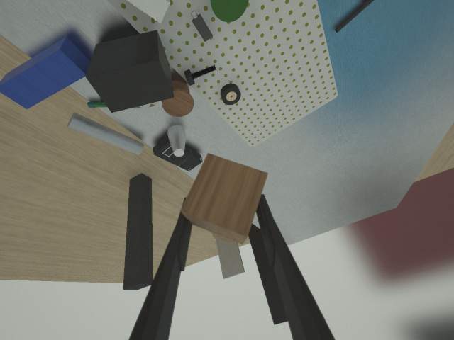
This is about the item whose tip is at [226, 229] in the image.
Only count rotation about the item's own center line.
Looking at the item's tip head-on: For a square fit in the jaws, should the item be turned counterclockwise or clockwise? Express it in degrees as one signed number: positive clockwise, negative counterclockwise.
23

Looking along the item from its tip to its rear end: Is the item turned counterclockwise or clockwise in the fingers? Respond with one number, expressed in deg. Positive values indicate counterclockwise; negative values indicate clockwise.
23

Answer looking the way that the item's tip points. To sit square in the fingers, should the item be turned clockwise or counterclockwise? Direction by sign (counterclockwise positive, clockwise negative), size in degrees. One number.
23

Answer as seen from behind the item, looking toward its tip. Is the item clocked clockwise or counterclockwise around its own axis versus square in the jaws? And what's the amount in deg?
clockwise, 23 degrees
